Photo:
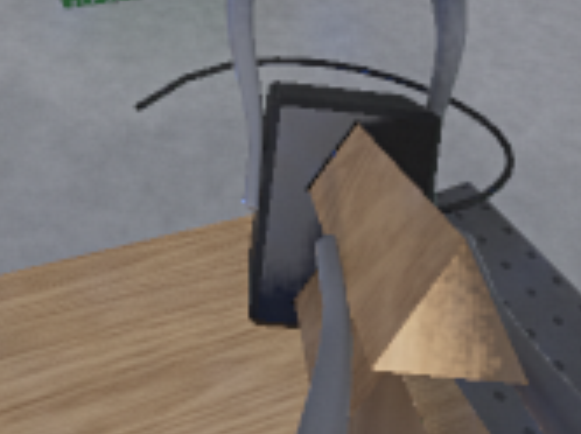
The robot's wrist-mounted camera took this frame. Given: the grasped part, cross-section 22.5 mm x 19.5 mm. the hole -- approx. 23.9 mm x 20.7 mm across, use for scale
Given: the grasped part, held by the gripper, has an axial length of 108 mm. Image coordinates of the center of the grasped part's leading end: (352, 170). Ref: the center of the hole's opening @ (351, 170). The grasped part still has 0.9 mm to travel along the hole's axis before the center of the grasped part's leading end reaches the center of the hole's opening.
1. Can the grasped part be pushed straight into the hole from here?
Yes. It's lined up and straight, so slide it straight in.

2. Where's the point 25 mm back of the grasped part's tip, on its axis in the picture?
(366, 192)

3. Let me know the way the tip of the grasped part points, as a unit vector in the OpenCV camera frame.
[-0.04, -0.02, 1.00]

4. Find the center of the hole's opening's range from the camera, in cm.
22.6 cm

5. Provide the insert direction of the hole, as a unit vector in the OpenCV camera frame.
[-0.04, -0.03, 1.00]
